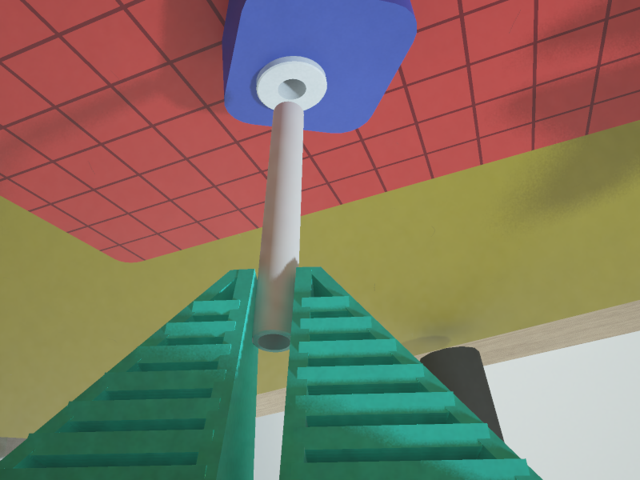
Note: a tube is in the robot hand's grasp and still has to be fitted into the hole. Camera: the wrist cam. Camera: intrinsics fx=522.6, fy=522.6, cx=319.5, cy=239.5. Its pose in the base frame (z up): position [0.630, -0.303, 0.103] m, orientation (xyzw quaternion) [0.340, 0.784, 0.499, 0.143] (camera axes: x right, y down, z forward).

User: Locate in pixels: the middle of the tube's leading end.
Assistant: (288, 114)

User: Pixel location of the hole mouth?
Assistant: (292, 89)

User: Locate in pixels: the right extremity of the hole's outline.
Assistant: (306, 87)

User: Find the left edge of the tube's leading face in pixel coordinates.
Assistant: (273, 114)

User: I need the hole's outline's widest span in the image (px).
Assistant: 29

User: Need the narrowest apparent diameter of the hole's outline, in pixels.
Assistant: 20

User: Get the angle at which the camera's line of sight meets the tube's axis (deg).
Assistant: 37

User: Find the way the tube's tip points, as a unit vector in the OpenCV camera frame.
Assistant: [0.00, -0.77, 0.64]

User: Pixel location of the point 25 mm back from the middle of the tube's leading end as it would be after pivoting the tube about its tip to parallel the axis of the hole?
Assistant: (297, 196)

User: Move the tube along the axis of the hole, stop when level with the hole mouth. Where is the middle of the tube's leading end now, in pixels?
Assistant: (282, 64)

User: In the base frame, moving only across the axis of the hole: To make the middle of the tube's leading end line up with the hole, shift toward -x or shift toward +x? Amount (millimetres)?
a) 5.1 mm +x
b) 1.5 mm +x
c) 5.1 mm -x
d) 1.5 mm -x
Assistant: a

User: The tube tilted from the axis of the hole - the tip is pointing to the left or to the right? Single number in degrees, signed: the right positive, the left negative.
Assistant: 6

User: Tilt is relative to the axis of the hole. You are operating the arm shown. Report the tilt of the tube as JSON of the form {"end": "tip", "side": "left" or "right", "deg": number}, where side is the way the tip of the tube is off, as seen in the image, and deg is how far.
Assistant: {"end": "tip", "side": "right", "deg": 6}

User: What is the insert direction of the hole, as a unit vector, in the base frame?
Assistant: [0.00, 0.00, -1.00]

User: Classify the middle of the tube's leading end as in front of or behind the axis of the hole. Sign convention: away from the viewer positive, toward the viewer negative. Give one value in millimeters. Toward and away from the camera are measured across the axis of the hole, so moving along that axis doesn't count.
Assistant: -9.7

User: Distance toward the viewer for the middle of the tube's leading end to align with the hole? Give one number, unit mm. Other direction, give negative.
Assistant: -9.7

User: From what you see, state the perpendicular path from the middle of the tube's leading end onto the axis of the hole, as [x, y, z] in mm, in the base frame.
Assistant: [5.1, 8.4, 0.0]

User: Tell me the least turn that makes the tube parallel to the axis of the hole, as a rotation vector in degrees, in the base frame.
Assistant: [-14, 4, 0]

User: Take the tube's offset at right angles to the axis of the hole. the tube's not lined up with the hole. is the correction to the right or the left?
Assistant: to the right

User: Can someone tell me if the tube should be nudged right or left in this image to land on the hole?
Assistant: It should be nudged right.

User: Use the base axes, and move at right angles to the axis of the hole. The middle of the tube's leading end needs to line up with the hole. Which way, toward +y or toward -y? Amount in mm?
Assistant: 8.4 mm +y

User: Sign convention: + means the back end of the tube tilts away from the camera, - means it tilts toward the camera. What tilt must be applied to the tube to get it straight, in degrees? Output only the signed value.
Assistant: +13

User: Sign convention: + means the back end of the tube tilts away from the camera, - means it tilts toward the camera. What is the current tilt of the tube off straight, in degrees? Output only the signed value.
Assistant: -13
